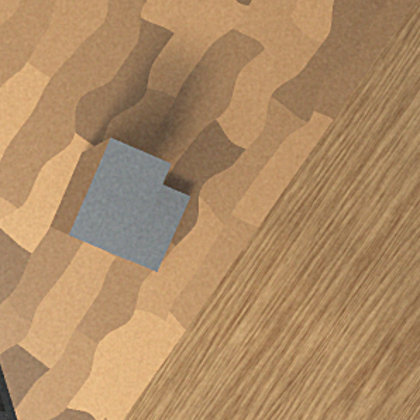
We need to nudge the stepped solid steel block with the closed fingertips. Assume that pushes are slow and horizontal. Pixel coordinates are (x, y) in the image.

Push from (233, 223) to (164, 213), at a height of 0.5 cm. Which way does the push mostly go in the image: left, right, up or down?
left

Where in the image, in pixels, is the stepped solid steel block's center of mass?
(108, 203)

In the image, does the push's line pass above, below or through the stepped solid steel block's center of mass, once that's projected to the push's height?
Through it

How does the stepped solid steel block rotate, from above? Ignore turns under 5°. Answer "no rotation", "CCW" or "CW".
no rotation
